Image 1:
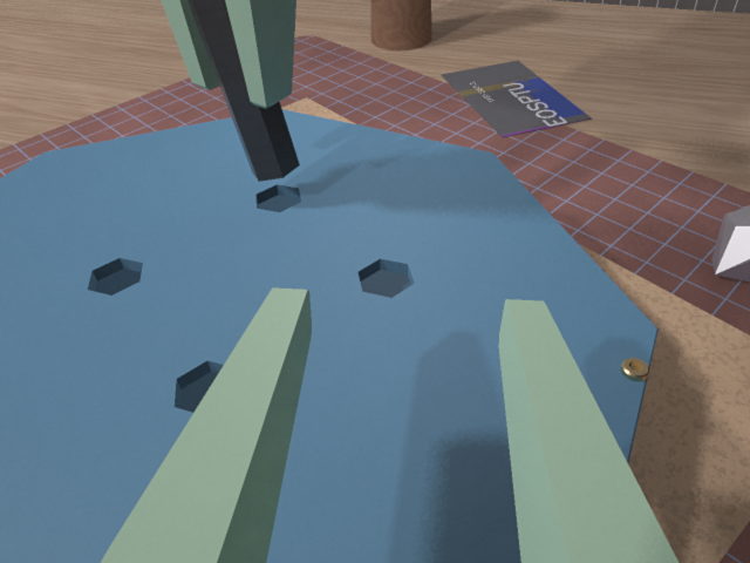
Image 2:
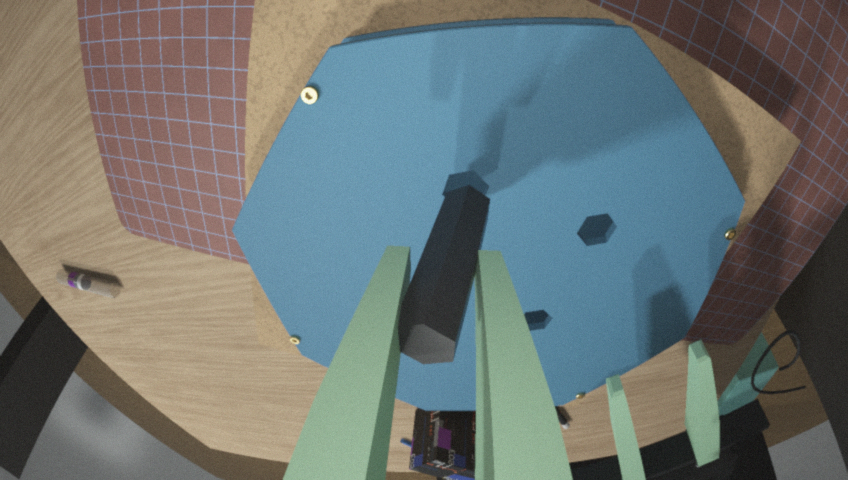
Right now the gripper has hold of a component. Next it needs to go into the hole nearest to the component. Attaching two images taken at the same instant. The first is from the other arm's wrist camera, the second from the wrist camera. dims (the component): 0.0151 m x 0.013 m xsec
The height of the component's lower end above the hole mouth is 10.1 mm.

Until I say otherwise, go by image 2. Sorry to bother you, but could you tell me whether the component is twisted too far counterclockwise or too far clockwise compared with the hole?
Counterclockwise

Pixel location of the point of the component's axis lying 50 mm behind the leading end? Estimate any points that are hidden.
(423, 343)

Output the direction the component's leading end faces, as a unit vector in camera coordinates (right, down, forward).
[0.26, -0.63, 0.73]

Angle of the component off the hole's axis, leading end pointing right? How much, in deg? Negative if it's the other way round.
10

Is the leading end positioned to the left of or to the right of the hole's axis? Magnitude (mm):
Right, 0.6 mm

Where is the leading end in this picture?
(467, 205)

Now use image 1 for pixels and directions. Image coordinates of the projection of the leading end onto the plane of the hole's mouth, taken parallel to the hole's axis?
(281, 197)

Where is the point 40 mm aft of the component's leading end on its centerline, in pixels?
(227, 30)

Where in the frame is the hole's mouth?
(278, 198)

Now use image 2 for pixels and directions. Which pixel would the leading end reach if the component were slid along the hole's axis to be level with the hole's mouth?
(467, 188)

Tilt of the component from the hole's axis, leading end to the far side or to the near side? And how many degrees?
Near side, 1°

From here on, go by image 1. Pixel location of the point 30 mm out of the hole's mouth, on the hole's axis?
(261, 106)

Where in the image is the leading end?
(275, 168)

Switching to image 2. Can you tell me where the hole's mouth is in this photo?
(465, 190)

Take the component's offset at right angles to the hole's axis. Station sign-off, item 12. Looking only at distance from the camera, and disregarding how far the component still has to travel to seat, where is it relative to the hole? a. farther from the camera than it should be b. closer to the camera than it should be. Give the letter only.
b

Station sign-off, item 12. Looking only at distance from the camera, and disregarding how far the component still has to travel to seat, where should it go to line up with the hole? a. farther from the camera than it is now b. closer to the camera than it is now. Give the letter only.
a

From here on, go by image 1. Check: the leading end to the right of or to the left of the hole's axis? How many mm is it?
Right, 0.9 mm
